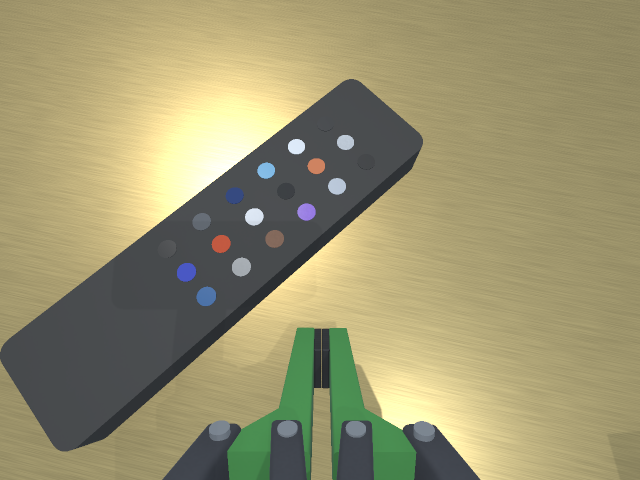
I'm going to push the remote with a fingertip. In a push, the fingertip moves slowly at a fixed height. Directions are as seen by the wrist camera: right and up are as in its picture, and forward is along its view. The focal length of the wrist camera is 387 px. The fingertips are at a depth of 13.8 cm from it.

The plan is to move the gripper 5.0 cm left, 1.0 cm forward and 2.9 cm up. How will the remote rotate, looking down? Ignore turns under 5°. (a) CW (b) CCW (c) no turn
a

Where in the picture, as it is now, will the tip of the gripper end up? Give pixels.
(190, 263)

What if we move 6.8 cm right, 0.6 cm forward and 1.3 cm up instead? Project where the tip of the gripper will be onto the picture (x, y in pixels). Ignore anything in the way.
(505, 308)

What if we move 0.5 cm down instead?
(321, 360)

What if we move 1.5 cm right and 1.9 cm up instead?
(363, 294)

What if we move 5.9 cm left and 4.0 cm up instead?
(156, 234)
